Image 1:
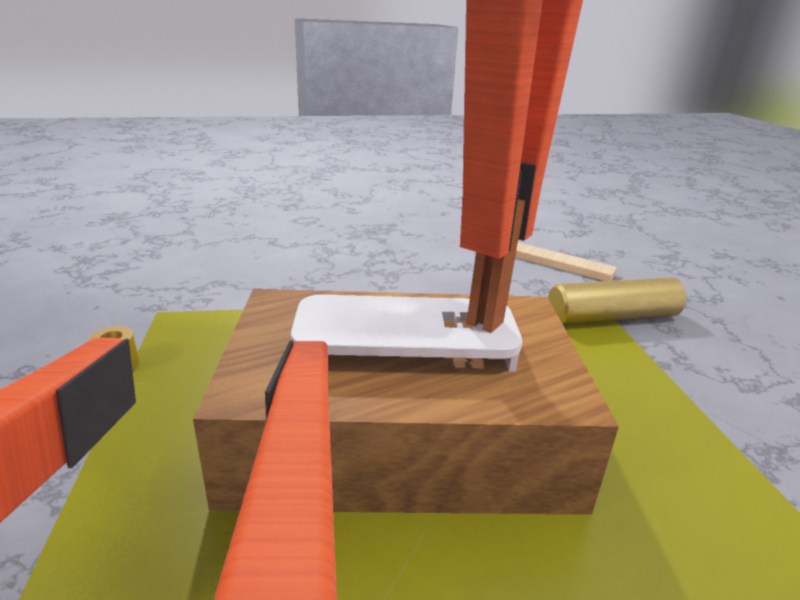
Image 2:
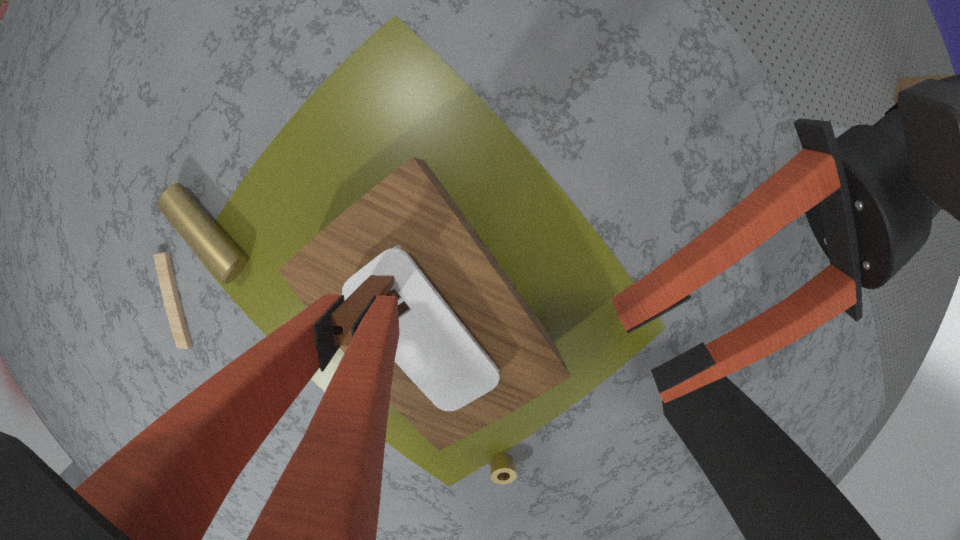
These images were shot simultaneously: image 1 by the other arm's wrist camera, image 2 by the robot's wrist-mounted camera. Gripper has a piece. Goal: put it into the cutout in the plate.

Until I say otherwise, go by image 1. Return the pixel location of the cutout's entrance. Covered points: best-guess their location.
x=458, y=319

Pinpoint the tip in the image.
x=485, y=322

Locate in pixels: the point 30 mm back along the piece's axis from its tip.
x=494, y=262

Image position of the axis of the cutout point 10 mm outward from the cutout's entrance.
x=460, y=300

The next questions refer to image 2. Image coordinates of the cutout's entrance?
x=392, y=306

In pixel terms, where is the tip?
x=382, y=287

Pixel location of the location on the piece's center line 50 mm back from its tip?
x=353, y=323

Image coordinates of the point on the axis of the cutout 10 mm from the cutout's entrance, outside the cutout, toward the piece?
x=388, y=313

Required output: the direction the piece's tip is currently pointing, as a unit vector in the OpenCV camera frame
[-0.02, -0.25, 0.97]

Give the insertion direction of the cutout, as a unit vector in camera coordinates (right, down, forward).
[-0.03, -0.26, 0.97]

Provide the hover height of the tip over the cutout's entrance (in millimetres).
0.3 mm

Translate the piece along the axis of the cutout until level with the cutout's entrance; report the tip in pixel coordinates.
x=382, y=286

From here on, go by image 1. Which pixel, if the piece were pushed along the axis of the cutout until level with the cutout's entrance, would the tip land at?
x=485, y=323

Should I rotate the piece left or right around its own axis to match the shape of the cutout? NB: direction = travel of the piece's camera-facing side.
Right

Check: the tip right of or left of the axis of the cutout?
Right

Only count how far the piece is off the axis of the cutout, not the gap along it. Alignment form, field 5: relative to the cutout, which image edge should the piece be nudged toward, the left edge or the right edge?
Left edge

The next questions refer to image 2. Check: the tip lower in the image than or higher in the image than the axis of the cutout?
Higher

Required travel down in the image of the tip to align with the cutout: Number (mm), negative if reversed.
11.0

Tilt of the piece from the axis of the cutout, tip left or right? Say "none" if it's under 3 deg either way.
none

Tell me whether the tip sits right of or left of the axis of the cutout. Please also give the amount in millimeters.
Left, 4.5 mm

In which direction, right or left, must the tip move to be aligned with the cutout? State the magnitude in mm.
Right, 4.5 mm

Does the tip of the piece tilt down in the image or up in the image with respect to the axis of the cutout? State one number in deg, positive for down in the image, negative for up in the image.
1

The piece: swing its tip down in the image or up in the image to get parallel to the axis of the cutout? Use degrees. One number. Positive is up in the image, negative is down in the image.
1
